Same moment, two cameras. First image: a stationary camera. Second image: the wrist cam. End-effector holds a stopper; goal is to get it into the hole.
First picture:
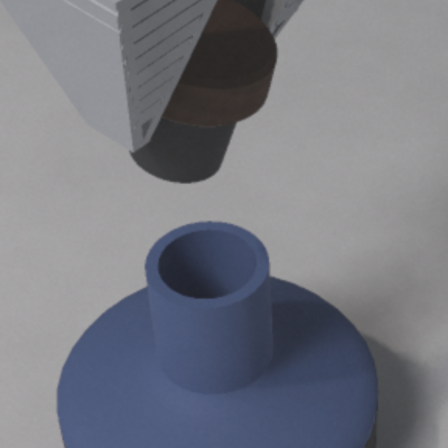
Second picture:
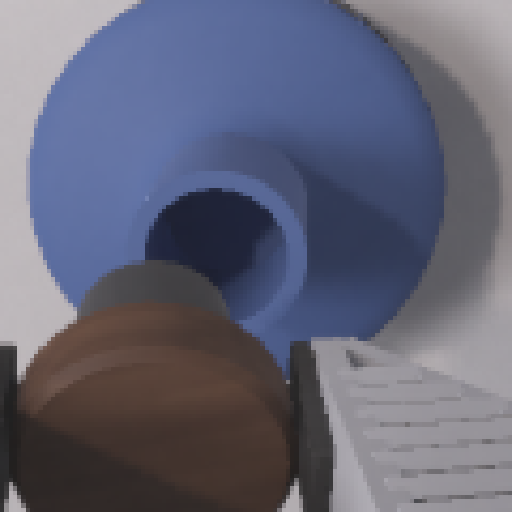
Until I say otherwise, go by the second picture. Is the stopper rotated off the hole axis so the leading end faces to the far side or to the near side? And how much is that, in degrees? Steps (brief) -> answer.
Leading end at [152, 327]
20 mm back along its center line: [153, 443]
If it were straight, that would be at [122, 405]
The difference has a component of 29.6 px to the far side
At about 10.0 px/mm, that's 29.6 / 10.0 = 3.0 mm
Its rear end leans asin(3.0 / 20) = 9° that way, so its leading end points to the near side
=> near side, 9°
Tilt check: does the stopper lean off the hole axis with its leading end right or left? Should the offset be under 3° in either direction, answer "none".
left
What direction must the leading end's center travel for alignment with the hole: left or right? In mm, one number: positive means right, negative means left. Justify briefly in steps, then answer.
Leading end at [152, 327], hole at [215, 257]
Gap along the axis ≈ 29.2 mm
Pushed straight in, it lands at [183, 247]
Its miss has a component of 34.0 px left
Scale that way ≈ 7.91 px/mm
Offset = 34.0 / 7.91 = 4.3 mm
=> 4.3
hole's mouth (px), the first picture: [207, 263]
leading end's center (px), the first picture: [175, 151]
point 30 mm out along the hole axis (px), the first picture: [195, 136]
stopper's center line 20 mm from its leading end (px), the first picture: [195, 54]
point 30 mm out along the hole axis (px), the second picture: [192, 342]
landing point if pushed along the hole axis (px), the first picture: [189, 274]
